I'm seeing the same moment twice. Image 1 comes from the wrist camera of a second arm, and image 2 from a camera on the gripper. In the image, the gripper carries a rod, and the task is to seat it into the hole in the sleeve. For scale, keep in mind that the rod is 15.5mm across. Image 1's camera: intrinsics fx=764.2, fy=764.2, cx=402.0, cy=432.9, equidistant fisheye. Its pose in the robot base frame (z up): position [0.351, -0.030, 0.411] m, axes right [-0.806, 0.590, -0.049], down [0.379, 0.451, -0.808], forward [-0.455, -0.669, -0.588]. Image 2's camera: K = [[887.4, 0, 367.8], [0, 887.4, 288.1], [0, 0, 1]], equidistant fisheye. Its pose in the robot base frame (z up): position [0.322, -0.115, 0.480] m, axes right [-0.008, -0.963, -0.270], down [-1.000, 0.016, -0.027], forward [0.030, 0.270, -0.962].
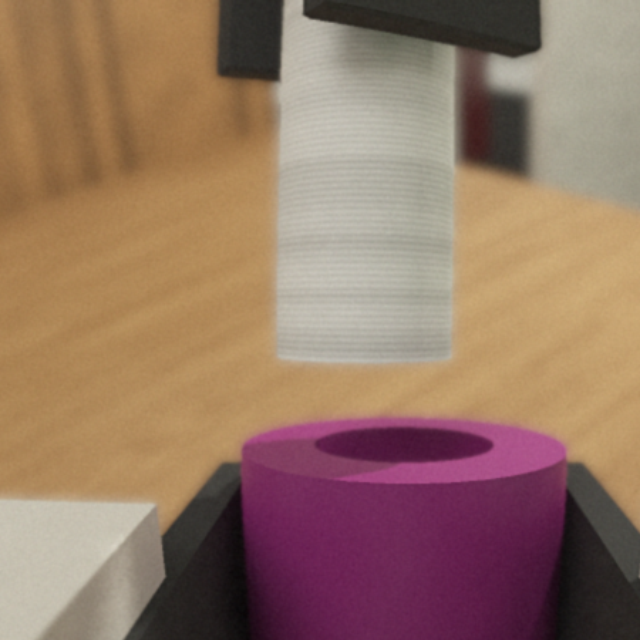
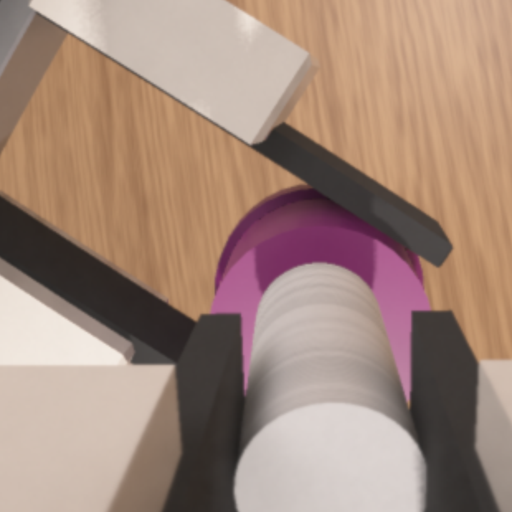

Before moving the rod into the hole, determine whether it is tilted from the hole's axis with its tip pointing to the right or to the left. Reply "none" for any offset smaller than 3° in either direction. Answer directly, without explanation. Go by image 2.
none

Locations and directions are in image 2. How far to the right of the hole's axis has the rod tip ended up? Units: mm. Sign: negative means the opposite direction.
-0.2

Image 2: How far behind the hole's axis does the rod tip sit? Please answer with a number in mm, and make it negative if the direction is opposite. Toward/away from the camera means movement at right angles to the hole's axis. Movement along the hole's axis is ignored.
-4.5

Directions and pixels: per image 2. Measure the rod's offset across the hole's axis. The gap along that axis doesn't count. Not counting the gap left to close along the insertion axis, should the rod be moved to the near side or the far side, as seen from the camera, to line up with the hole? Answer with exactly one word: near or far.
far

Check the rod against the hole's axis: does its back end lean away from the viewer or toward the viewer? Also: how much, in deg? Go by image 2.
Away, 1°

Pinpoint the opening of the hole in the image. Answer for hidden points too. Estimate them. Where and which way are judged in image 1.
(404, 442)

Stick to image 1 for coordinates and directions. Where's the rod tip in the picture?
(363, 357)

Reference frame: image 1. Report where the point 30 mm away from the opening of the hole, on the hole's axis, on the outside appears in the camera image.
(406, 118)

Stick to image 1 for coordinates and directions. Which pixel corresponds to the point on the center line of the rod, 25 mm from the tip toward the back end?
(368, 79)

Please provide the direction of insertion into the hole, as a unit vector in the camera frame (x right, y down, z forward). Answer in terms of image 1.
[-0.01, 0.98, 0.19]

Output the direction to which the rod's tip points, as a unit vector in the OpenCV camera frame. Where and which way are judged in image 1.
[-0.01, 0.99, 0.16]

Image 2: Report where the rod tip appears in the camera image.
(318, 324)

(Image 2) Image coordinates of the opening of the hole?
(320, 337)

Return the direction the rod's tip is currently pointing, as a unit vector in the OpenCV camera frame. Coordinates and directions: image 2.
[-0.08, -0.28, 0.96]

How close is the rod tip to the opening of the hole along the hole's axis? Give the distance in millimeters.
8.2 mm

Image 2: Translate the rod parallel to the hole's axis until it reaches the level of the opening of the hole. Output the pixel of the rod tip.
(318, 305)

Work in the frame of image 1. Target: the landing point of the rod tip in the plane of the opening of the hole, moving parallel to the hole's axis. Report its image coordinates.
(364, 448)
